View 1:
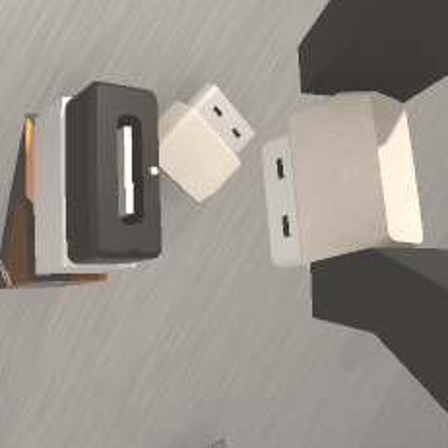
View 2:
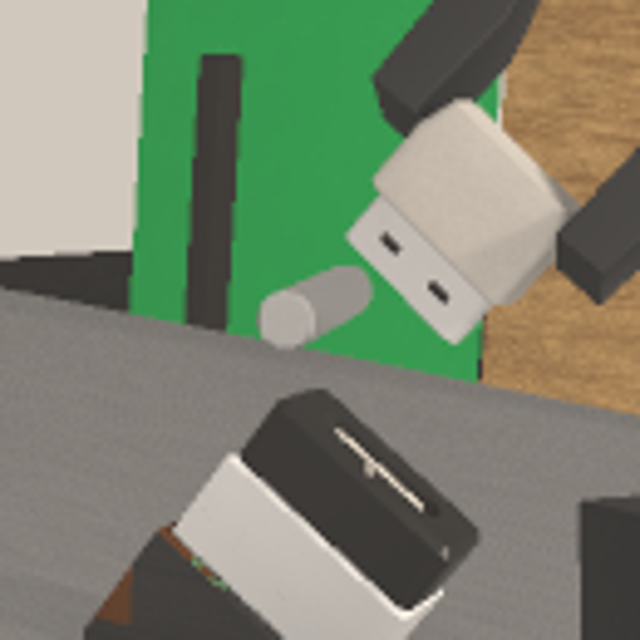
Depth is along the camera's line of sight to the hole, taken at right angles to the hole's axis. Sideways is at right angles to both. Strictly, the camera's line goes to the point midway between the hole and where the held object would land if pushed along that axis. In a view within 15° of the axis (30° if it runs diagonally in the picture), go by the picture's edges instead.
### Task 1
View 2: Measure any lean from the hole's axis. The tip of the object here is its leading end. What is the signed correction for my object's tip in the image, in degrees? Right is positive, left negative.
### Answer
4°
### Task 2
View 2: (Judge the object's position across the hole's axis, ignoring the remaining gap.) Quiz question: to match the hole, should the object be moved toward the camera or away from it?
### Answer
Away from it
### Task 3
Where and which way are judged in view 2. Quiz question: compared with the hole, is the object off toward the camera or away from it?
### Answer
Toward it
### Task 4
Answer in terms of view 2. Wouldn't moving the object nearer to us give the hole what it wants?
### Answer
No
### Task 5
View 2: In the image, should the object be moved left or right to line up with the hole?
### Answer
Right
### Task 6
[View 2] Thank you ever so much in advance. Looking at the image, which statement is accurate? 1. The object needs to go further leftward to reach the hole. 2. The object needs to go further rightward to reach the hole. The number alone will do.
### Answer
2
